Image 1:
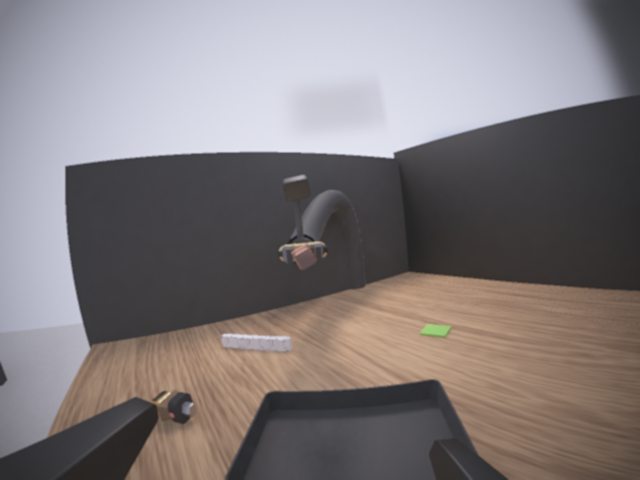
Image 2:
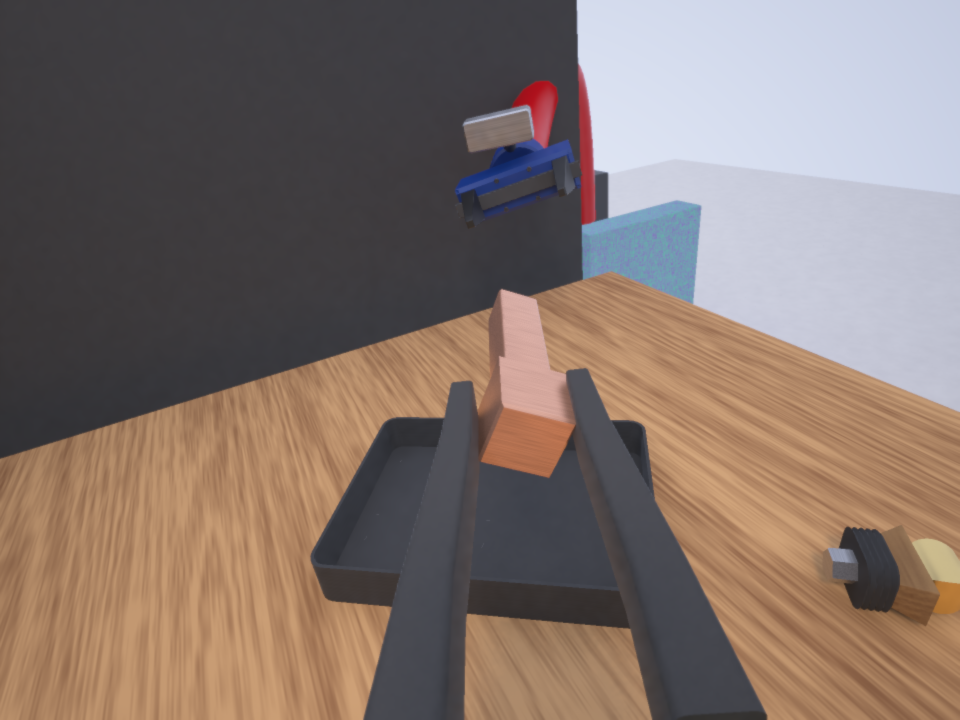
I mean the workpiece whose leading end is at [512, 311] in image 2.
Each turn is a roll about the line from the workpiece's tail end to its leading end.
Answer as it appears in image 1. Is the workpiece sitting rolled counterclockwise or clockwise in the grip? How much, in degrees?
Counterclockwise, 25 deg

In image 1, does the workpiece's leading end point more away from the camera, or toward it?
Toward

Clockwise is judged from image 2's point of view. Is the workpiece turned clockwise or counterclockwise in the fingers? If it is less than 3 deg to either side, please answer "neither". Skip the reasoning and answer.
Clockwise

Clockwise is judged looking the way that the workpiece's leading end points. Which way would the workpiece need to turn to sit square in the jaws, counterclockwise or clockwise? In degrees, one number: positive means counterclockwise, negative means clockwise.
25
